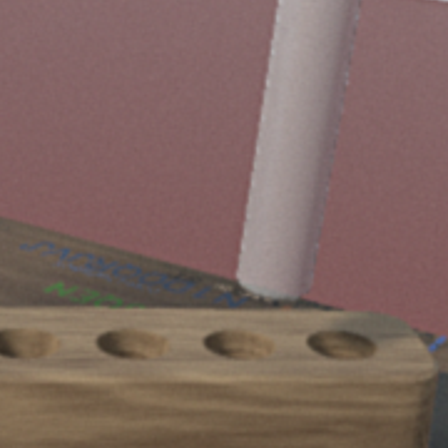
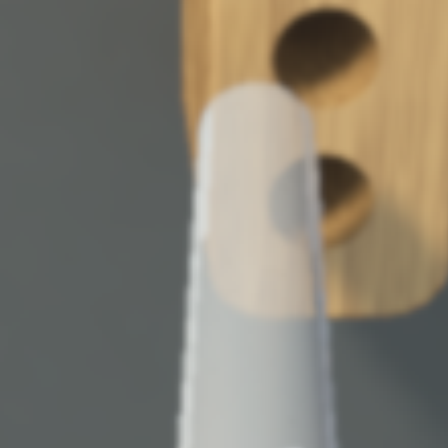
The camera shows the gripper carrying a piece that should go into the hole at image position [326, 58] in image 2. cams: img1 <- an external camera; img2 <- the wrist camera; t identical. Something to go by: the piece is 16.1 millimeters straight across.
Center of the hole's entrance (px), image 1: (239, 344)
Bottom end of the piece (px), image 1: (273, 284)
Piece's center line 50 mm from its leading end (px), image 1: (309, 64)
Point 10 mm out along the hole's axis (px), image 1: (243, 303)
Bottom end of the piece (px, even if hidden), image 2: (257, 132)
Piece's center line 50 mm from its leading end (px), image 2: (257, 312)
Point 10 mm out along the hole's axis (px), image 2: (334, 82)
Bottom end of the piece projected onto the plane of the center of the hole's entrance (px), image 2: (245, 81)
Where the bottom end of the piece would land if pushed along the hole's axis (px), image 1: (265, 367)
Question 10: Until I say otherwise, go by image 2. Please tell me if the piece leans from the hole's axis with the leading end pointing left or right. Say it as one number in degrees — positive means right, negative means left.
5.5
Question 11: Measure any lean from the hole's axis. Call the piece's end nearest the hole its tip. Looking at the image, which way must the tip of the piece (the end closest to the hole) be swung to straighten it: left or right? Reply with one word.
left
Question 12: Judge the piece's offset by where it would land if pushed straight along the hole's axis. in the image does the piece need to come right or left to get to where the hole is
right
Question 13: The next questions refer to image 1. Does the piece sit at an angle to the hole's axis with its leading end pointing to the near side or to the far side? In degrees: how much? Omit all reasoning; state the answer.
Far side, 4.7 degrees
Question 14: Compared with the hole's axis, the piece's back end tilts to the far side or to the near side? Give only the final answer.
Near side
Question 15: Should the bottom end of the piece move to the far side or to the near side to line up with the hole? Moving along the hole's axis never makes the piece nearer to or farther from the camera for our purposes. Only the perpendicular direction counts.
Far side
